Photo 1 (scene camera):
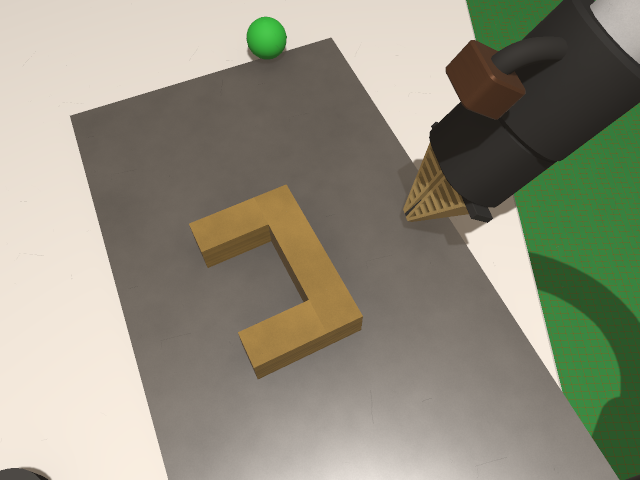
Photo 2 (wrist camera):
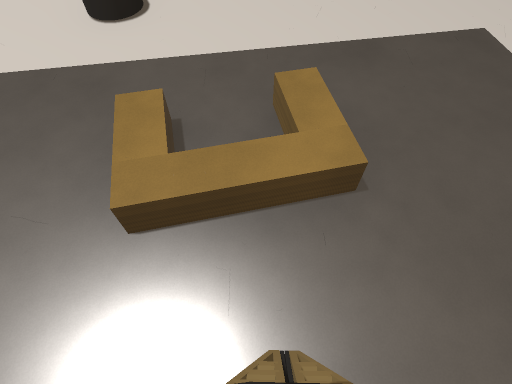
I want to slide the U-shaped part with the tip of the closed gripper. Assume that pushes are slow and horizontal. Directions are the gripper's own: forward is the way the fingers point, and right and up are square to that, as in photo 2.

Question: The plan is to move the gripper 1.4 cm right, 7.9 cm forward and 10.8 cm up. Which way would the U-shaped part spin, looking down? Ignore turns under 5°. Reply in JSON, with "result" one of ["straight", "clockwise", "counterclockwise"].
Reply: {"result": "counterclockwise"}
